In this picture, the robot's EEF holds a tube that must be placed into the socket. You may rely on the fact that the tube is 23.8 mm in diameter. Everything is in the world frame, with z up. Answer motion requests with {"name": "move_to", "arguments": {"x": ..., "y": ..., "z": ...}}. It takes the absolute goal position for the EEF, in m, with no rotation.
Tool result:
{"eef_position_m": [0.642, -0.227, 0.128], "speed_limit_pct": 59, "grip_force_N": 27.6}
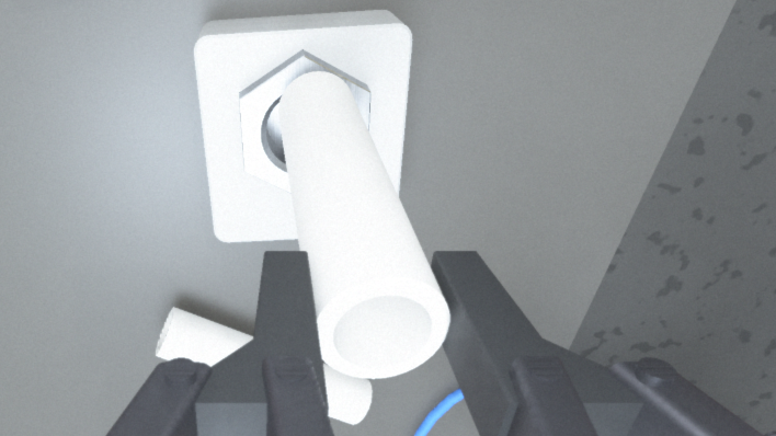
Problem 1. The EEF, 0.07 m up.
{"name": "move_to", "arguments": {"x": 0.642, "y": -0.227, "z": 0.198}}
